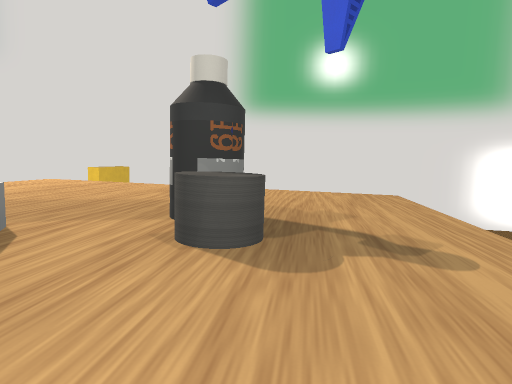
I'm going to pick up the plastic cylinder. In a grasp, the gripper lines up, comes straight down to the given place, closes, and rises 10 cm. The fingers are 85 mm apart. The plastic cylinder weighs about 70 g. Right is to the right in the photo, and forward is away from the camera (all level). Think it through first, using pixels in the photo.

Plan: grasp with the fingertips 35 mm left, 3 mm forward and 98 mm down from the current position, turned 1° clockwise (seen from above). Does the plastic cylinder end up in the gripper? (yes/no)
Open fingertips: (147, 211) and (271, 200)
Their height above the table: 19 mm
Way in: clear.
The fingers overlap it by 19 mm from their tips.
Width at the pads: 51 mm
Once gripped, the pads press on it head-on.
Weight: about 70 g
Center of mass: (220, 205), 1 mm horizontally from the middle of where it's gripped
The pads can hold that.
Answer: yes
